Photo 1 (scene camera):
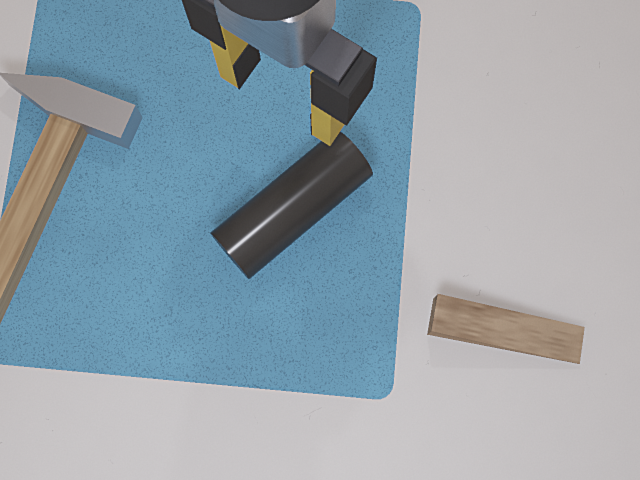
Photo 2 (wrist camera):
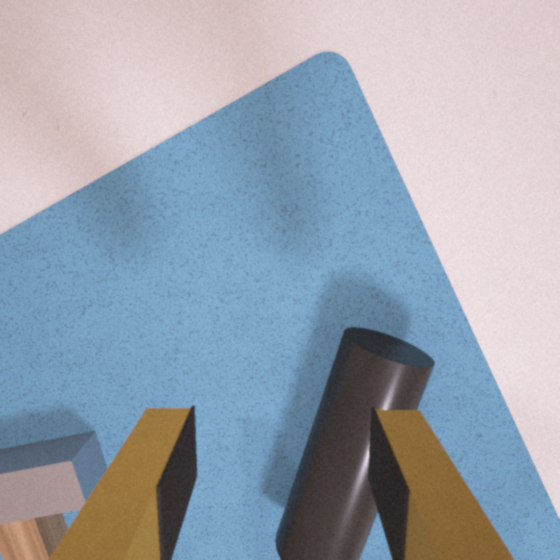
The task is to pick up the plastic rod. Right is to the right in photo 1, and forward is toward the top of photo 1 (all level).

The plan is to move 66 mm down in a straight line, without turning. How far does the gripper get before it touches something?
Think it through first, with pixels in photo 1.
Path of the gripper's tip: (285, 97) to (289, 131)
Height above the table: 81 mm to 14 mm
After 41 mm, a finger hits the plastic rod at (328, 162).
Answer: About 41 mm
